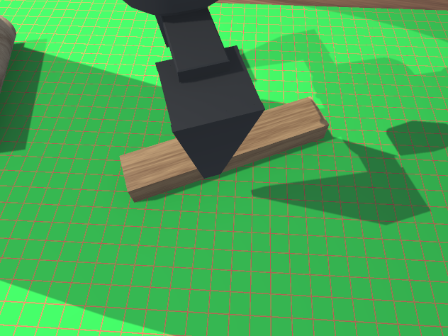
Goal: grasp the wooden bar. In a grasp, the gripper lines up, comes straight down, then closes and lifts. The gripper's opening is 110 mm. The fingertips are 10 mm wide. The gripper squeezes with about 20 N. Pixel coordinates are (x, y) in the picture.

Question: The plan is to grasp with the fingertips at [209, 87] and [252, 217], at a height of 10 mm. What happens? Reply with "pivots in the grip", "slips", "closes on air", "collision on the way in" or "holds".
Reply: holds
